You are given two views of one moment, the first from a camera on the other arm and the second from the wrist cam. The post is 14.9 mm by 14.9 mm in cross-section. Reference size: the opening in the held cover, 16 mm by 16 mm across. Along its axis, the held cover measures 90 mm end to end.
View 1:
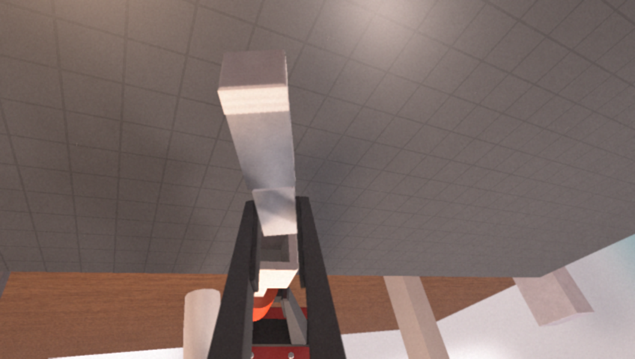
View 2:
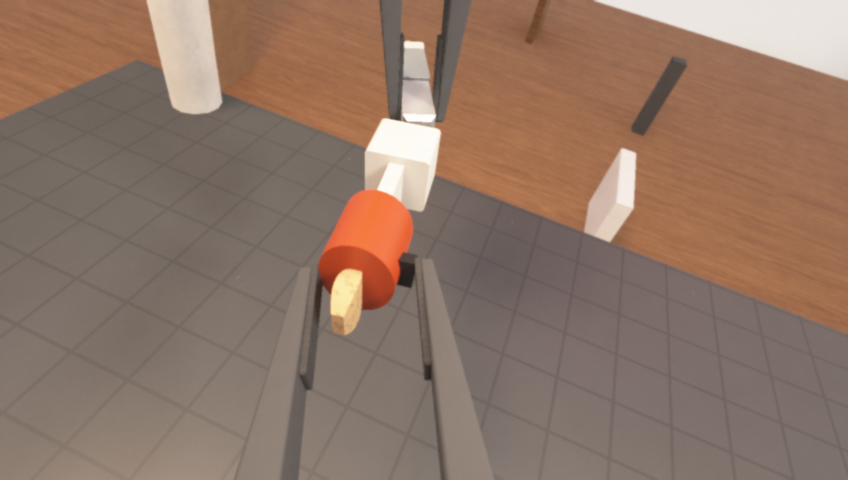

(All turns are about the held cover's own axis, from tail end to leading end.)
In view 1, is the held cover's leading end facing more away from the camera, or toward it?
toward

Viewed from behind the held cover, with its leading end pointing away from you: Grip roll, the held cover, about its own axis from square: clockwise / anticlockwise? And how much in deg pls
clockwise, 6.1°
